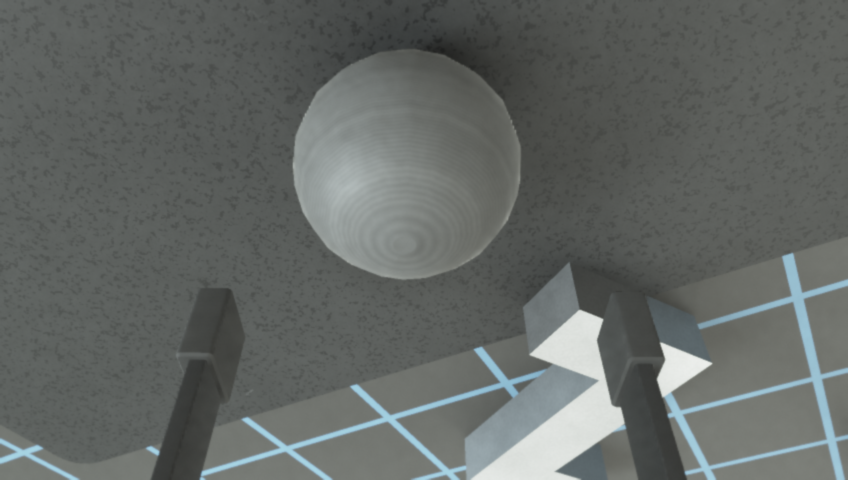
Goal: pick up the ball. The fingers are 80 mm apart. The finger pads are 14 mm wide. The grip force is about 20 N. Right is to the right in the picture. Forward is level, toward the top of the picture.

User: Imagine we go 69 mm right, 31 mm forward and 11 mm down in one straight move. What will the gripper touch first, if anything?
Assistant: The ball
